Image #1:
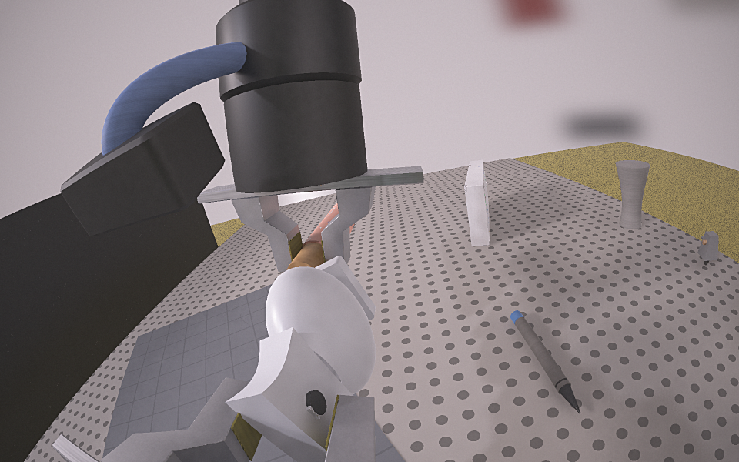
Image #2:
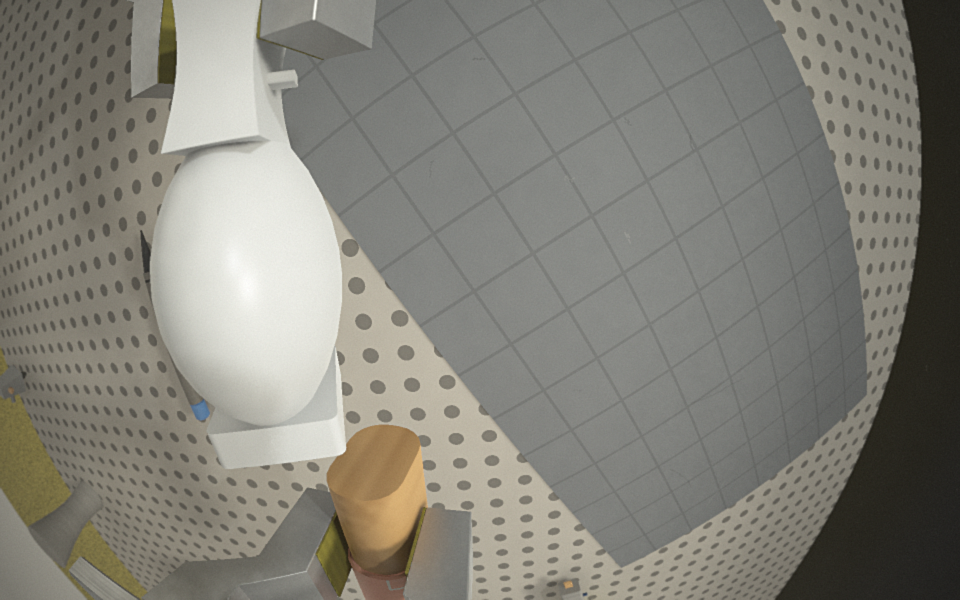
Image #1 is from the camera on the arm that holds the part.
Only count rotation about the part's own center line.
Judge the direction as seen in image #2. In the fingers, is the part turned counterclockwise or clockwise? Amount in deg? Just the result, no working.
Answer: 30° counterclockwise

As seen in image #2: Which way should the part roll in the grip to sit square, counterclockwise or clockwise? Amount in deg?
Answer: 30° clockwise

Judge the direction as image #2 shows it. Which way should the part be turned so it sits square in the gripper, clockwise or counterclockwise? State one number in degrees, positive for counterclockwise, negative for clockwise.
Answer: -30
